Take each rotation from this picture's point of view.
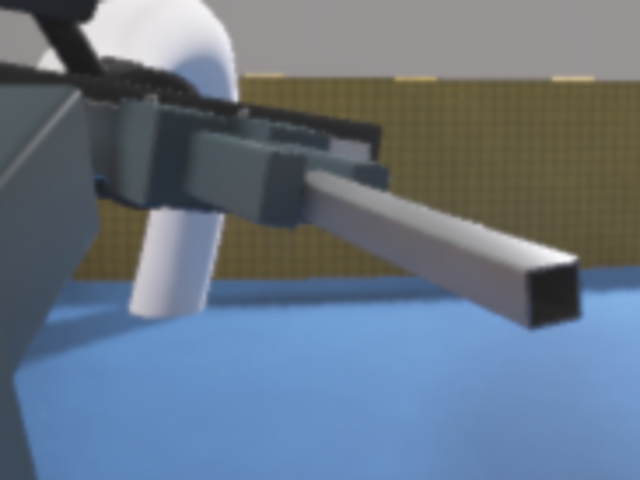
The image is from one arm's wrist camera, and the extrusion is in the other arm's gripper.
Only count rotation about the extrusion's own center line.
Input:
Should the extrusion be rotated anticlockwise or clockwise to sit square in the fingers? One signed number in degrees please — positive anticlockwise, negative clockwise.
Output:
-15.1
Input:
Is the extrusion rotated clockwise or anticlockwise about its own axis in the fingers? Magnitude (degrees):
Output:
Anticlockwise, 15.1°
